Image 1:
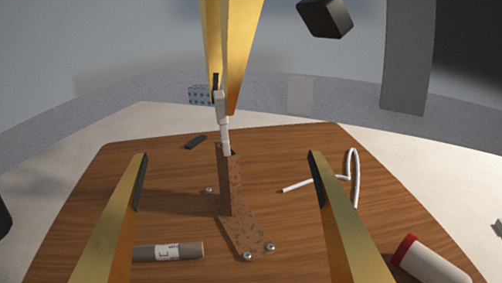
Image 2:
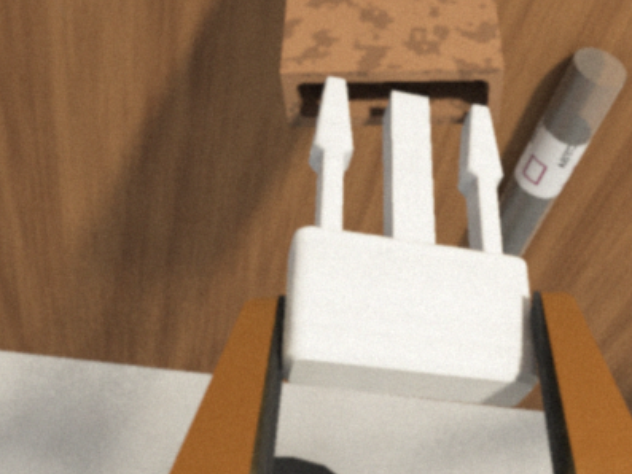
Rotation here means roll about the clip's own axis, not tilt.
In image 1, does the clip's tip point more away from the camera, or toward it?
Away
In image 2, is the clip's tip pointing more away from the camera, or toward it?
Away
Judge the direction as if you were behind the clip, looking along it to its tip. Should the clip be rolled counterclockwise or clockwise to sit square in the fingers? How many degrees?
Counterclockwise, 16 degrees
